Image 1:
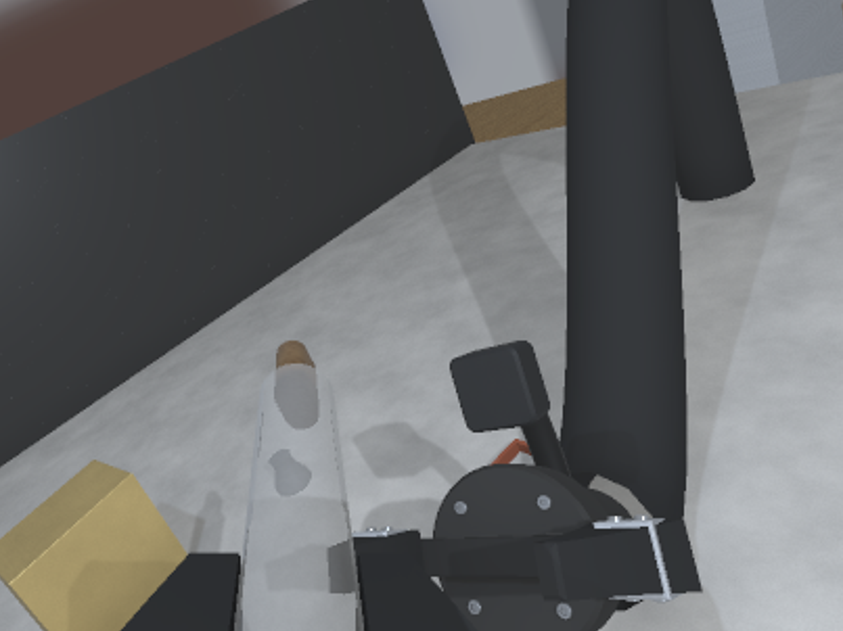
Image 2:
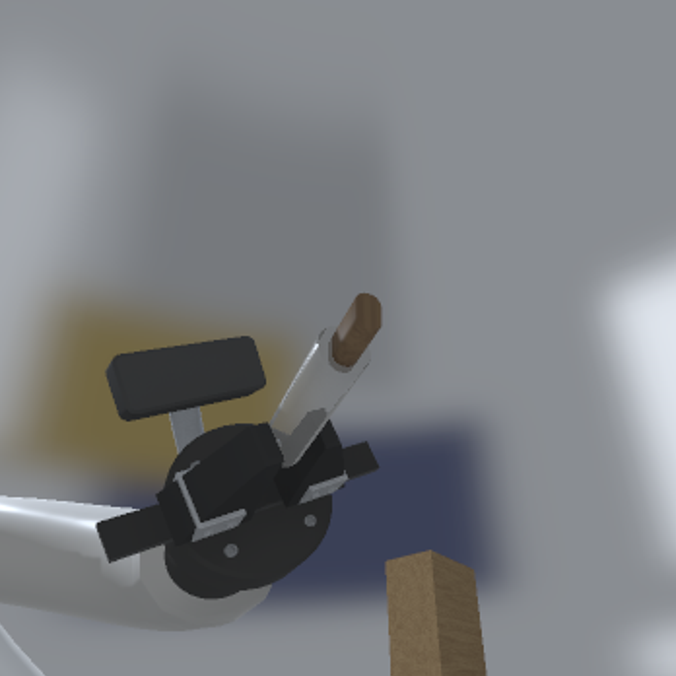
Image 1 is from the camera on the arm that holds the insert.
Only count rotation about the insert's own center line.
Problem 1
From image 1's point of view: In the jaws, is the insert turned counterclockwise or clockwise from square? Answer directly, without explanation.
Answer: Counterclockwise
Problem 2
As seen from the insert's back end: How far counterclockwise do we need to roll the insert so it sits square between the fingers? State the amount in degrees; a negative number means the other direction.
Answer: -26
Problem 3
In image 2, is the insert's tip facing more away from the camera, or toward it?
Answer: Toward
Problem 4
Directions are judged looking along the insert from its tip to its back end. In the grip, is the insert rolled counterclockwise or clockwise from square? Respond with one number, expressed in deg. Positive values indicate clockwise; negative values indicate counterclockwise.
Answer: 26
